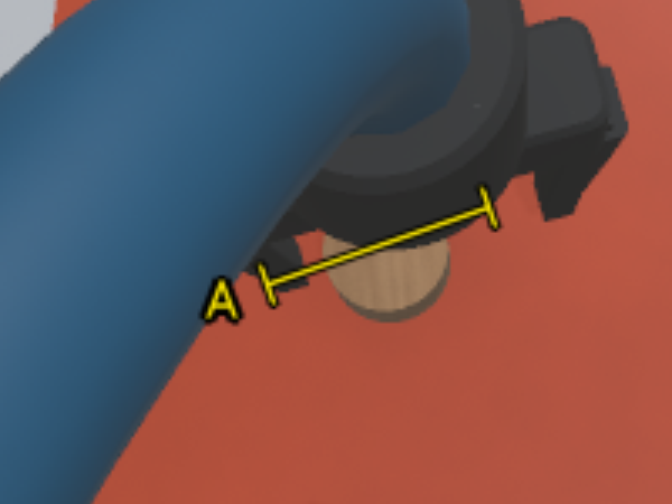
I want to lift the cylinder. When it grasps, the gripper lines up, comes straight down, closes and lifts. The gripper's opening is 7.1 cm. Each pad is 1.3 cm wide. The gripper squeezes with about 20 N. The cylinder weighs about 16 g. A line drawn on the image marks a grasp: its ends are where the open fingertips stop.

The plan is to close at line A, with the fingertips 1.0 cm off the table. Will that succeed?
Yes.
